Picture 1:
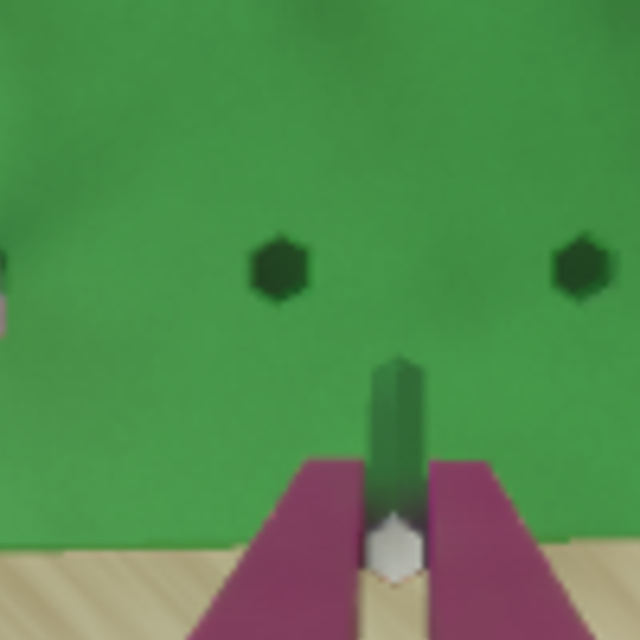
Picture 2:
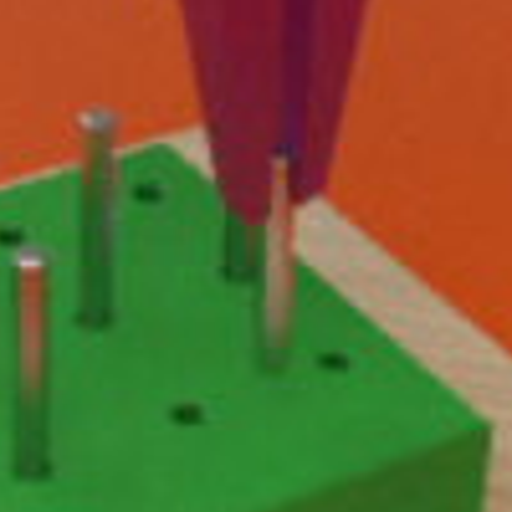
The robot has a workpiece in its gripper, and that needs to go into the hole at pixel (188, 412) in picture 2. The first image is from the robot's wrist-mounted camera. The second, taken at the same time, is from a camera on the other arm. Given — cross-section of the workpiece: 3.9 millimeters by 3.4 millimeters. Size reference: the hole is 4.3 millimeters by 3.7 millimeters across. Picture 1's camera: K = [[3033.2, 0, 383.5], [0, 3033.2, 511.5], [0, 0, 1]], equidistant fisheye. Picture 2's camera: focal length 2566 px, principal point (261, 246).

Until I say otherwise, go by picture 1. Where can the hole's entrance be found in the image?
(282, 270)
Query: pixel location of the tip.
(398, 384)
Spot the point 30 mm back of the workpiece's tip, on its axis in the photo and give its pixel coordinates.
(395, 537)
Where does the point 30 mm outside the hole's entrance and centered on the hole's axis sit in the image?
(340, 316)
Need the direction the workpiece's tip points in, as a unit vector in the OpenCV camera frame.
[0.01, -0.31, 0.95]
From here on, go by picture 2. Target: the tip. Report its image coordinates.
(271, 365)
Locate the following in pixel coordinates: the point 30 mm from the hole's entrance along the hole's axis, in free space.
(197, 186)
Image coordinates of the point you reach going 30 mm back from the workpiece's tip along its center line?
(275, 167)
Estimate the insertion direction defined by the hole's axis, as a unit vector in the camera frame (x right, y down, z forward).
[-0.05, 0.83, 0.55]
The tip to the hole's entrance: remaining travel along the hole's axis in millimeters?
8.4 mm
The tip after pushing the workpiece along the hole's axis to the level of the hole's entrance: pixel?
(268, 425)
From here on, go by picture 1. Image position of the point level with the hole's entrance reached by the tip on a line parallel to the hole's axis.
(379, 368)
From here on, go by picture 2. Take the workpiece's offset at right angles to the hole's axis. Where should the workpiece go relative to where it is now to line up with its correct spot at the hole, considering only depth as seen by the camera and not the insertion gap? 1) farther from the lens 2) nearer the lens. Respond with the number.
1
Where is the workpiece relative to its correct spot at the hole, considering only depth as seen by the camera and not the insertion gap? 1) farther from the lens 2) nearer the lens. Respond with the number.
2
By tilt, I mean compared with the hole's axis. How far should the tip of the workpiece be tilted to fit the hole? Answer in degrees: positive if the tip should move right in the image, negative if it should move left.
-2°
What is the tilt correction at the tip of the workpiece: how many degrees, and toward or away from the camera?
12° toward the camera
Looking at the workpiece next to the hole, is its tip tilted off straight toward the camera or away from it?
Its tip is tilted off away from the camera.
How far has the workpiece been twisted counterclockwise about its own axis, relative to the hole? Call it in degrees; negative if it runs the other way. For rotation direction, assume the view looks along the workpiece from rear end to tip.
0
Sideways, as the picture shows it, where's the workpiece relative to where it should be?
Too far right
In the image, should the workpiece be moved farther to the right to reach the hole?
No
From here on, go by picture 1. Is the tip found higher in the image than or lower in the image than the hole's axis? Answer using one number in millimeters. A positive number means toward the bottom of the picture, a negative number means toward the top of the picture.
6.5
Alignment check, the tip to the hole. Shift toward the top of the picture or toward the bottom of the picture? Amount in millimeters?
Up, 6.5 mm
